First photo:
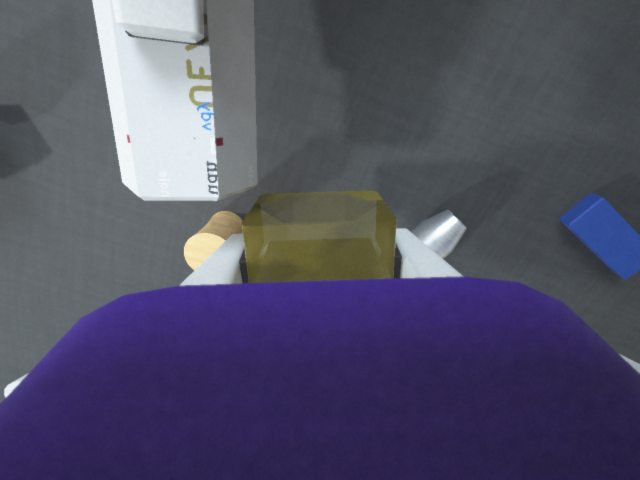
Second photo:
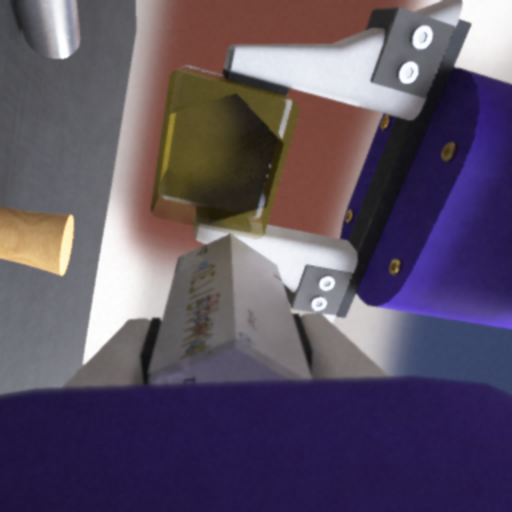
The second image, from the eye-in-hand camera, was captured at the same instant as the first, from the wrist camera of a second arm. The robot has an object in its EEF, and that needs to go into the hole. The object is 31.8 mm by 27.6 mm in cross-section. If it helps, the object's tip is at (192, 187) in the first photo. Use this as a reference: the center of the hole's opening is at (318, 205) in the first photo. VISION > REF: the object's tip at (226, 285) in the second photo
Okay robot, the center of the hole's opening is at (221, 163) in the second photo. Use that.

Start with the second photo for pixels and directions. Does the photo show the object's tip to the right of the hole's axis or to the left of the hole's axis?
Right

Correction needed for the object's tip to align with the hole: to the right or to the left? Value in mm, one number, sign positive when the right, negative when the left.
-3

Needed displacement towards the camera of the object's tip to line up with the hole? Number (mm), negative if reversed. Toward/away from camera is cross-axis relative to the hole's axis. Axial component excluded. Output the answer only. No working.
+32

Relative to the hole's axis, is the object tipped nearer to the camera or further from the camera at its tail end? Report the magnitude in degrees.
4 degrees nearer

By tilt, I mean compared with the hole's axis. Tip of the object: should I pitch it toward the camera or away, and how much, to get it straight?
Toward, 4°

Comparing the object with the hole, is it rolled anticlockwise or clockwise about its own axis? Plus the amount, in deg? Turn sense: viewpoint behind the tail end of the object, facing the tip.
8 degrees anticlockwise

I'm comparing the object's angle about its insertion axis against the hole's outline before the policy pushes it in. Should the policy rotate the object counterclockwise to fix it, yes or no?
No.
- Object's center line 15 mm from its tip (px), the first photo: (186, 123)
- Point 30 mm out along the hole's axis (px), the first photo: (314, 88)
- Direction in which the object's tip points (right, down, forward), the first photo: [-0.05, 0.93, 0.36]
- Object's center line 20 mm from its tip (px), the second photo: (226, 317)
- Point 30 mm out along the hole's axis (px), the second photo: (218, 196)
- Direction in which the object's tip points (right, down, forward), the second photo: [-0.04, -0.46, 0.89]
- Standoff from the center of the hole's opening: 8 mm
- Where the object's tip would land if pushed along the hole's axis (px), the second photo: (226, 273)
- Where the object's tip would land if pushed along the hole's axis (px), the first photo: (197, 218)
